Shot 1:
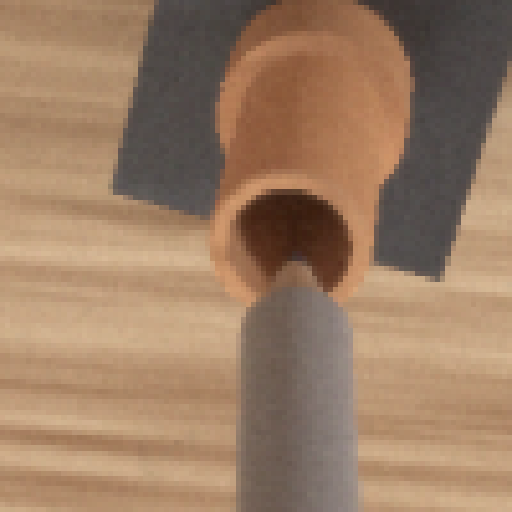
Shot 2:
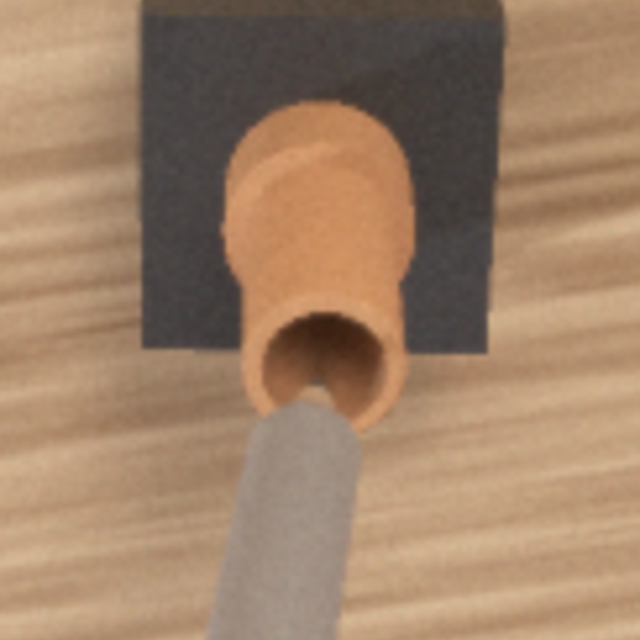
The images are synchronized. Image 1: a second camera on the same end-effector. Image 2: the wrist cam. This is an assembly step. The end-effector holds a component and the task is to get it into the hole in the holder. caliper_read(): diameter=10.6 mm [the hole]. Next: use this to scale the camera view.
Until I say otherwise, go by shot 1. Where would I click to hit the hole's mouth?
[289, 246]
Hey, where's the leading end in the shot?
[295, 257]
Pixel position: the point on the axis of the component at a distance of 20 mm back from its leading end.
[296, 377]
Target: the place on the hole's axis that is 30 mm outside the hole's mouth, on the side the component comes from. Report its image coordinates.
[259, 412]
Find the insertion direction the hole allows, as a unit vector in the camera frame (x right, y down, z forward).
[0.00, -0.48, 0.88]
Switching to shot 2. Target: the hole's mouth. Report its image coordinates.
[324, 369]
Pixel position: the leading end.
[317, 383]
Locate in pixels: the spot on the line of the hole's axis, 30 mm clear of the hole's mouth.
[330, 549]
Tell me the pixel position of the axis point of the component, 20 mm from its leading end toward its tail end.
[298, 491]
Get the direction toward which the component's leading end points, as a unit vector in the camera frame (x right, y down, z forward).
[0.09, -0.44, 0.89]
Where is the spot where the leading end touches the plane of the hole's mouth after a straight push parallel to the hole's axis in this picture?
[317, 372]
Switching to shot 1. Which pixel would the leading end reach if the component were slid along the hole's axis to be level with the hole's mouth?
[297, 246]
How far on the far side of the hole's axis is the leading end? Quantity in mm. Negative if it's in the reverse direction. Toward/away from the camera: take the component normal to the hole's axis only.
-0.2
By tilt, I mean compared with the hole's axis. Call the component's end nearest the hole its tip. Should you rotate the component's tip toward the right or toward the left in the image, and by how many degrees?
Toward the right, 5°
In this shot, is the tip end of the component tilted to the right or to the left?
It's tilted to the left.
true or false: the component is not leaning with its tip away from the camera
true
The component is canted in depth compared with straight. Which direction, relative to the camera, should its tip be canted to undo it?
Away from the camera
